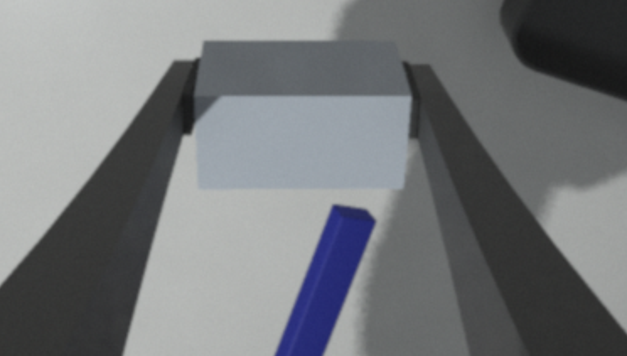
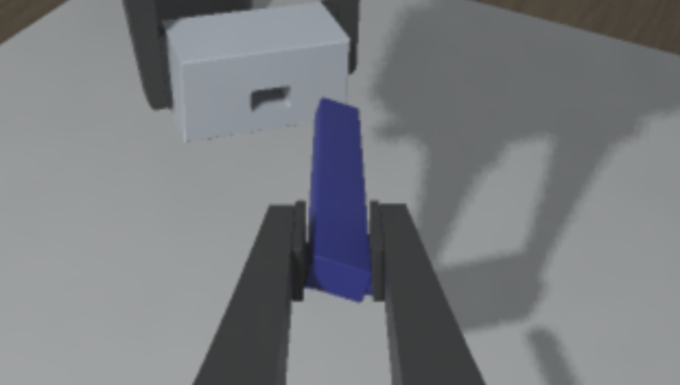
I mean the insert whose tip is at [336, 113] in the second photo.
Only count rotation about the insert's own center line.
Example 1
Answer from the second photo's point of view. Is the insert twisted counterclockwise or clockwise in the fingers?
Clockwise
